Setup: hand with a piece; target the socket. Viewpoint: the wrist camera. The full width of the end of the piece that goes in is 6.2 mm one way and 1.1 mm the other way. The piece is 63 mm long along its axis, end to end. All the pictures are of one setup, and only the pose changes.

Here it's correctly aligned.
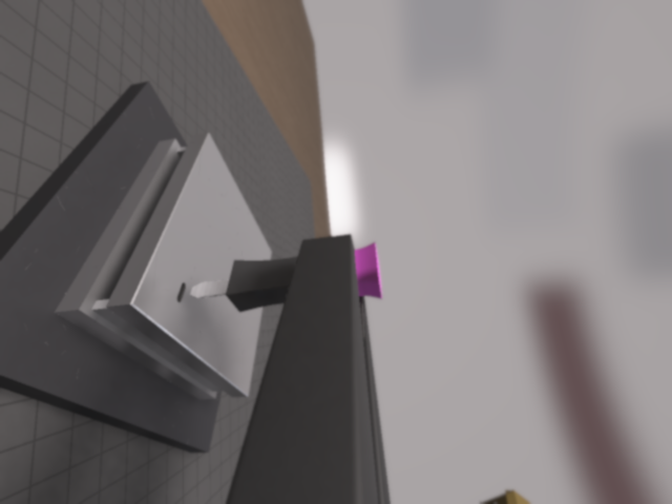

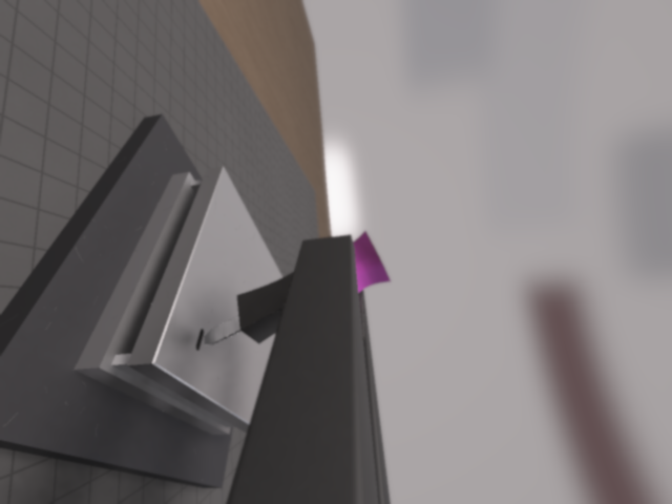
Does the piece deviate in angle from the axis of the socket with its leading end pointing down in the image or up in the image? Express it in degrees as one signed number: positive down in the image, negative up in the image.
20
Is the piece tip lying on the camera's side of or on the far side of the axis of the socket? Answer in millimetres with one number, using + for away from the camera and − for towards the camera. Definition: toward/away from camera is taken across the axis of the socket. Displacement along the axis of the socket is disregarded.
-1.2
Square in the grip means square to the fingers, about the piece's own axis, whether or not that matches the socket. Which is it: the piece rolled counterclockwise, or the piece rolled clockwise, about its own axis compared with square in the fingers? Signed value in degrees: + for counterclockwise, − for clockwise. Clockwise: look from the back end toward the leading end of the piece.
-1
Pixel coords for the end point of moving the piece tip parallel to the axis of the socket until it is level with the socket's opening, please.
(198, 341)

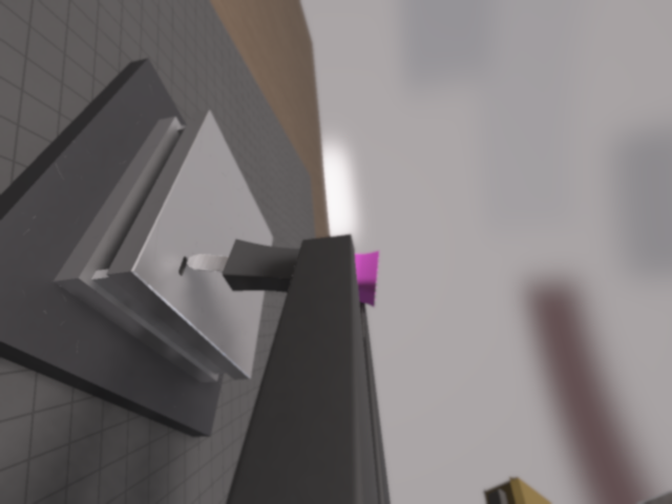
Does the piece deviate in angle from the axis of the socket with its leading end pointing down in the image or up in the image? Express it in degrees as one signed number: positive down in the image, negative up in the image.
-12
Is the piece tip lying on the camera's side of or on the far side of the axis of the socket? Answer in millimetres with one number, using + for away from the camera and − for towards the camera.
1.4
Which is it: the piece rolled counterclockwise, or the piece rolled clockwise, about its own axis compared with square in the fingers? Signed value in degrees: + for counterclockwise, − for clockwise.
4
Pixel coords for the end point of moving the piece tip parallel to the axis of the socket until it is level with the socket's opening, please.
(185, 261)

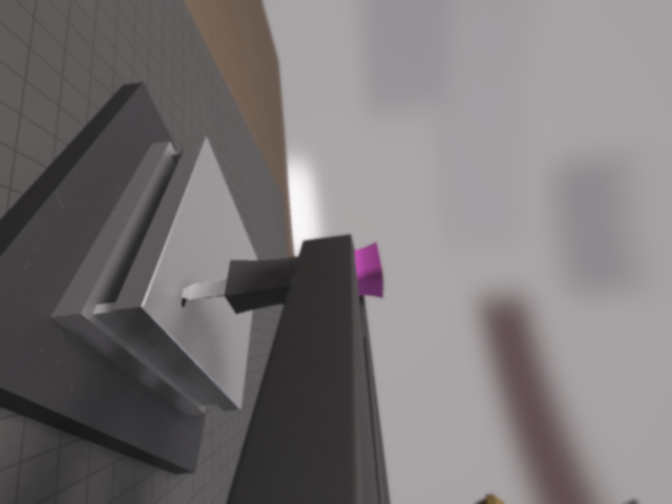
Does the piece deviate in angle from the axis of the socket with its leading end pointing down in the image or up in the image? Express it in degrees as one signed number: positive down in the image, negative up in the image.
0
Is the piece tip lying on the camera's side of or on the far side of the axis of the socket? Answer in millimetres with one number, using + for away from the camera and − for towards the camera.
-1.9
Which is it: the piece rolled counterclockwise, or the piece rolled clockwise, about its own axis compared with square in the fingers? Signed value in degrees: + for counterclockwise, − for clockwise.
0
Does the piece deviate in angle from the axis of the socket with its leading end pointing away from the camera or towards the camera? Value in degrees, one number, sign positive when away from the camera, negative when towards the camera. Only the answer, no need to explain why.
0
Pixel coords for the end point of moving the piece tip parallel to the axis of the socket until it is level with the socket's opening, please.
(181, 293)

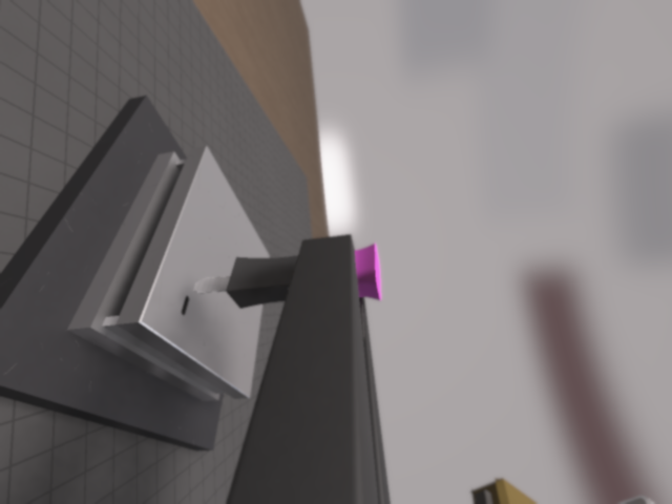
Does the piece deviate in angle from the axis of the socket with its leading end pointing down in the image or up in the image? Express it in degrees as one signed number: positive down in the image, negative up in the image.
-2
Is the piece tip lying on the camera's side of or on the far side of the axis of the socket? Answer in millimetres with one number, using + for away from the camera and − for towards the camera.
-3.8
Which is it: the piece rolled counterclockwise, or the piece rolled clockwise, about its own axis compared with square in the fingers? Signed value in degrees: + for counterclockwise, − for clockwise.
0
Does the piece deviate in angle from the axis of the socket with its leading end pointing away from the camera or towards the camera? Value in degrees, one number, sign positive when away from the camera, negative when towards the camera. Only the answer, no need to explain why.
3
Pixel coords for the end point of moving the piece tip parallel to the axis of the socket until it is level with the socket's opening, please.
(177, 288)

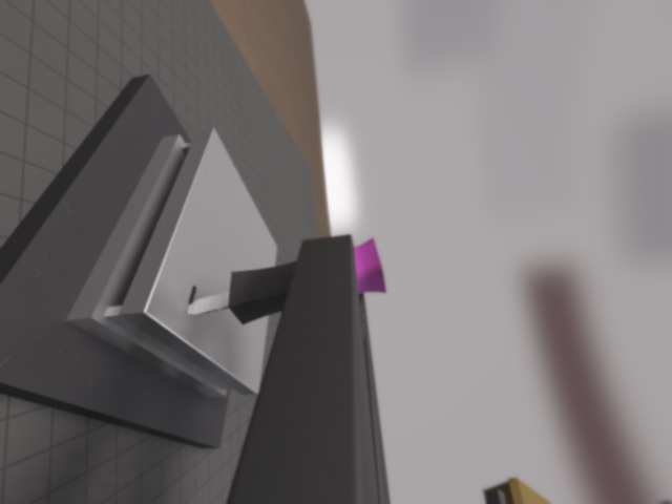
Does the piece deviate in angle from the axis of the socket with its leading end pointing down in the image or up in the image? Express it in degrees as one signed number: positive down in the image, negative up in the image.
7
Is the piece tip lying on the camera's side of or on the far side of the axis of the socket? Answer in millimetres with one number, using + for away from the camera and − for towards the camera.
-3.1
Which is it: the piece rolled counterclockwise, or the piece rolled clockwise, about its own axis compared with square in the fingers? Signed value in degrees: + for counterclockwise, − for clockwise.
-2
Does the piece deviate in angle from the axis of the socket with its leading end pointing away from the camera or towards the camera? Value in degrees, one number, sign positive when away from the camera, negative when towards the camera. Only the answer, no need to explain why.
-5
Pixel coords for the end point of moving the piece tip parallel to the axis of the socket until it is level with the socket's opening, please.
(187, 309)

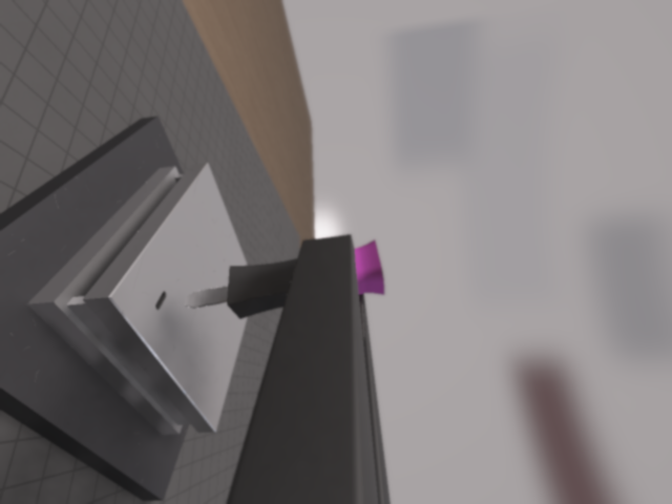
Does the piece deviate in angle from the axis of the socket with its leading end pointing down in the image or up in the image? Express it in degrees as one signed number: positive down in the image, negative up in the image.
5
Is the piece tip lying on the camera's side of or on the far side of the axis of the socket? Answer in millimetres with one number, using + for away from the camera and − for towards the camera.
-4.0
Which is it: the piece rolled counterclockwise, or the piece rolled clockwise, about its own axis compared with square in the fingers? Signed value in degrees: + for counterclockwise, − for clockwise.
6
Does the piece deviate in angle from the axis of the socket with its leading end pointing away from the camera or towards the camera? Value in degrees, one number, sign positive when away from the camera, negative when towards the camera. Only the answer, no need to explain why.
-2
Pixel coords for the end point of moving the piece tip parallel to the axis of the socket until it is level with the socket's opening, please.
(153, 304)
